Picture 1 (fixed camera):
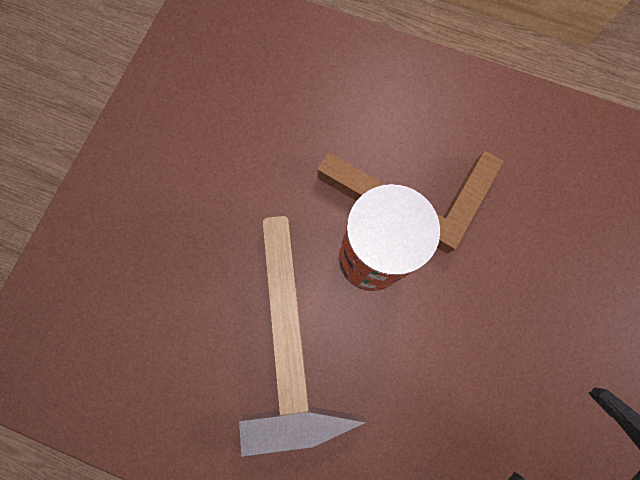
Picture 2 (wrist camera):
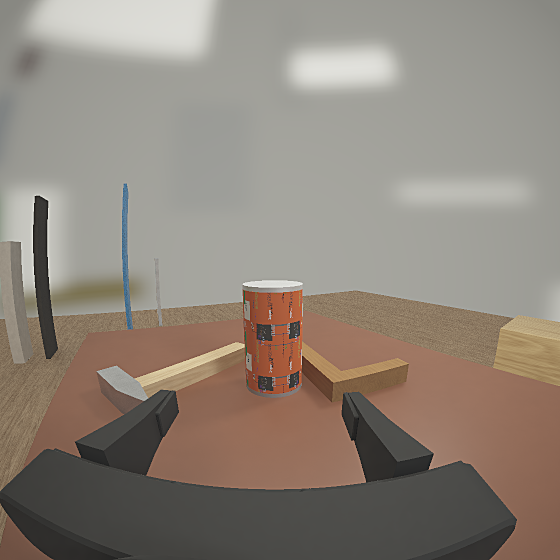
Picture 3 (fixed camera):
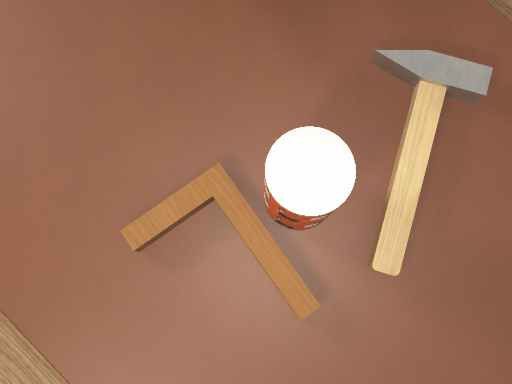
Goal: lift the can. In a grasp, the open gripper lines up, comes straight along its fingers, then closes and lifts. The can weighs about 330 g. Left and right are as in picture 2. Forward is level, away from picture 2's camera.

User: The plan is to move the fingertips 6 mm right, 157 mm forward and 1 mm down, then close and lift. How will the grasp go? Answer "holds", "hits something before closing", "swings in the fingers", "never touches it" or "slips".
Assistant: slips
